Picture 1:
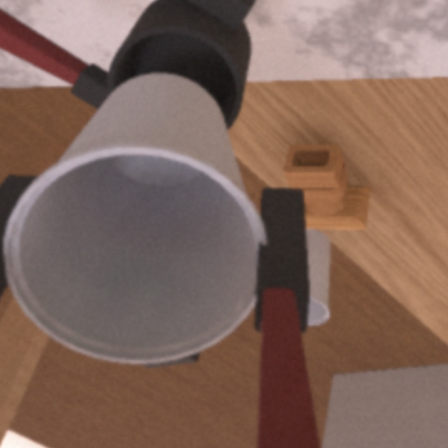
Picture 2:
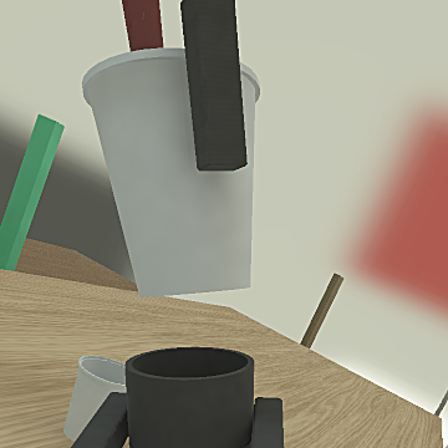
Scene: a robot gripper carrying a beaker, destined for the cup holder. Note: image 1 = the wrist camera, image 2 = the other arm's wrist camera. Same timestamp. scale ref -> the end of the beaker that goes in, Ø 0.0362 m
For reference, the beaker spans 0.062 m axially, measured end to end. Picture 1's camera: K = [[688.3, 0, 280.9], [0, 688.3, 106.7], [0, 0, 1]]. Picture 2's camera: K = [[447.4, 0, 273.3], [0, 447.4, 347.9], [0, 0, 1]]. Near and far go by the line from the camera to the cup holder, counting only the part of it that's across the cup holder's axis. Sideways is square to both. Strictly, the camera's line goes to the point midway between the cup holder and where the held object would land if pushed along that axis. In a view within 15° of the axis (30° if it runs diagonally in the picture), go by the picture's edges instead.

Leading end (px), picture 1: (161, 132)
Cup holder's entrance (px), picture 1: (175, 90)
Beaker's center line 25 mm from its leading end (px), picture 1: (154, 175)
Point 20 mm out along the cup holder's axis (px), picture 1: (163, 120)
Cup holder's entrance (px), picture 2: (191, 361)
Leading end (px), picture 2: (196, 291)
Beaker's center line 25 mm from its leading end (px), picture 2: (187, 214)
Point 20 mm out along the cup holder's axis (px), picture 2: (190, 302)
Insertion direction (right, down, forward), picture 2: [-0.02, 0.97, 0.23]
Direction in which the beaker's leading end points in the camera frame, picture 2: [0.08, 0.98, 0.16]
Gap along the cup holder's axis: 23 mm
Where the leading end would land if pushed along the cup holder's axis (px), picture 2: (197, 360)
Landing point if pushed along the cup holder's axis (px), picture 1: (175, 96)
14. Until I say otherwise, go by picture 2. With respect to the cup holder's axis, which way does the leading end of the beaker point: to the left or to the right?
Right
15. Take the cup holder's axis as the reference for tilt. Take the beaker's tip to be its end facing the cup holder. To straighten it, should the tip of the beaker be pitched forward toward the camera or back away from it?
The tip should be pitched back away from the camera.
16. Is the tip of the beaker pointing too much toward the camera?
Yes
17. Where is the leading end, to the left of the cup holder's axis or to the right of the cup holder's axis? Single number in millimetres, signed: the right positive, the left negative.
2
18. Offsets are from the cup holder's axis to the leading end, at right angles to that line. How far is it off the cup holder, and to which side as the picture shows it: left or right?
2 mm to the right
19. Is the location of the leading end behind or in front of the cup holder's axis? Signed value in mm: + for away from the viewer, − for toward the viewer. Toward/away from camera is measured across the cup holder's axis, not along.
1
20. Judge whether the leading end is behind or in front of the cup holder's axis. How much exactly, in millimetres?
1 mm behind
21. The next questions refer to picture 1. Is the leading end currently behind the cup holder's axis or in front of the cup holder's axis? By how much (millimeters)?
2 mm behind
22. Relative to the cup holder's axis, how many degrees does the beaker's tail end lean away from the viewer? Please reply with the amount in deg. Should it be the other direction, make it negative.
-6
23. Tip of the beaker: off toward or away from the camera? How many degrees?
Away, 6°
